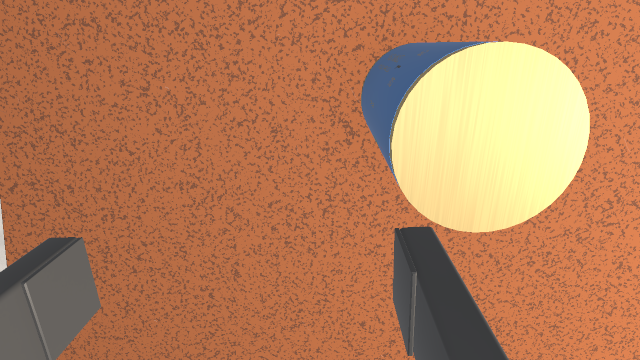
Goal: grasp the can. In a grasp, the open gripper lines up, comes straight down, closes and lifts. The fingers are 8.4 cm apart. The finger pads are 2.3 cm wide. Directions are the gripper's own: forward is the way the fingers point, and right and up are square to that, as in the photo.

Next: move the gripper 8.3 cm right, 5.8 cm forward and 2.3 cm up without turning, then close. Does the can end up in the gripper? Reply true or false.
true

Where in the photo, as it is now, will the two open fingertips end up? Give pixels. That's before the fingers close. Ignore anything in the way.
(367, 136) and (582, 129)

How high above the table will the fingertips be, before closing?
9.9 cm

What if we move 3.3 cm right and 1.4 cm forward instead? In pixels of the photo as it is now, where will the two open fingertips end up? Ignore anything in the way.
(222, 244) and (494, 236)

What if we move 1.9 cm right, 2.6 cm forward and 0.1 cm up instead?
(189, 225) and (437, 217)
